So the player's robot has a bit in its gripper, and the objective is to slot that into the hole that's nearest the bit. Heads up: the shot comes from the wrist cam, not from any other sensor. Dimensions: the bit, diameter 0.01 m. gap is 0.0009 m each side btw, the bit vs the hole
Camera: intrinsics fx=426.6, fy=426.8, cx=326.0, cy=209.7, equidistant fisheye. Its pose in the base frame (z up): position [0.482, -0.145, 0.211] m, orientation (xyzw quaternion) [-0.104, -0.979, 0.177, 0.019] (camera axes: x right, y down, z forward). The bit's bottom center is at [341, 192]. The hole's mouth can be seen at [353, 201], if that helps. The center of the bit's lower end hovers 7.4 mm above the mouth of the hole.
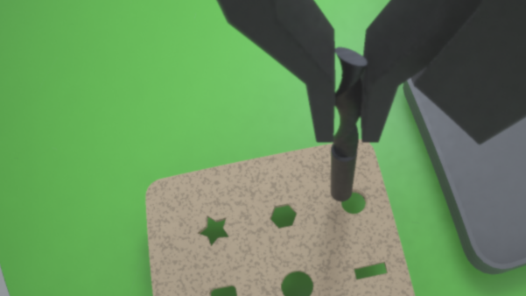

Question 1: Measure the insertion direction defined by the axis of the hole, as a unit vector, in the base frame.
[0.00, 0.00, -1.00]
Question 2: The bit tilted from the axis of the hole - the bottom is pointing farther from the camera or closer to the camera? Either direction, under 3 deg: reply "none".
none
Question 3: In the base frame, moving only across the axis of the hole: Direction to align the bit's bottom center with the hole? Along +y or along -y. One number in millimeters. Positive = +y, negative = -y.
2.9
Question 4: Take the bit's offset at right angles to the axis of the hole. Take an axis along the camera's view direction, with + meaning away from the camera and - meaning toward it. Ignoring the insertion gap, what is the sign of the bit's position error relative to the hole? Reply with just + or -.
+
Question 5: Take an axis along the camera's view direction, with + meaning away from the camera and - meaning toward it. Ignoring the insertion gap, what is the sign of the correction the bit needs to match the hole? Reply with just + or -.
-
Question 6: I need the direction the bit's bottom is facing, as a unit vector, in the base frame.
[0.00, 0.00, -1.00]
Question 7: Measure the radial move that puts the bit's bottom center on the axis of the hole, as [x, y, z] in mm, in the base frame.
[-5.6, 2.9, 0.0]
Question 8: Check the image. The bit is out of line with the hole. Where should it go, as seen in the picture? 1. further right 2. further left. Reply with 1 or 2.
1
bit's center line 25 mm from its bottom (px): [342, 168]
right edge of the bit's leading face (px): [349, 193]
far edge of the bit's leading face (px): [342, 184]
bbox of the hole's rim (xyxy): [341, 190, 365, 213]
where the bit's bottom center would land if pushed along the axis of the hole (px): [340, 198]
